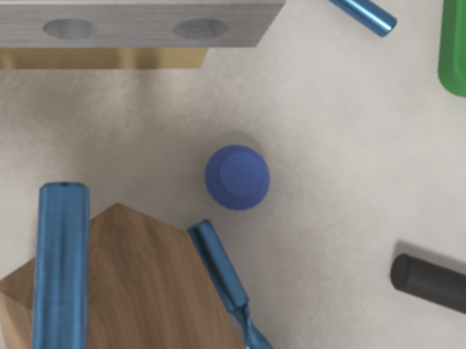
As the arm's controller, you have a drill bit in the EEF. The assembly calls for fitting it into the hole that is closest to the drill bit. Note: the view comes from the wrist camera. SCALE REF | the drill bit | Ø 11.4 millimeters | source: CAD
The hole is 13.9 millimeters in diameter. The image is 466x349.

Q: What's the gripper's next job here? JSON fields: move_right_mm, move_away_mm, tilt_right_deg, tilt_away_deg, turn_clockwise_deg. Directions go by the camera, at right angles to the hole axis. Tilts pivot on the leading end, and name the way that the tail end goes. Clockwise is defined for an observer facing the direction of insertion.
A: {"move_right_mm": 0.2, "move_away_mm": 0.8, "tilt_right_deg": 0, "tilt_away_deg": 0, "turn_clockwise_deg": 0}
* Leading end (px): (64, 184)
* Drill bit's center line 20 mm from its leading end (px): (61, 279)
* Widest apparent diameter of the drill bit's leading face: 41 px
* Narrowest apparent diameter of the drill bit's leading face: 4 px
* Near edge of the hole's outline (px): (71, 18)
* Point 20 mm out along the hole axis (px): (68, 108)
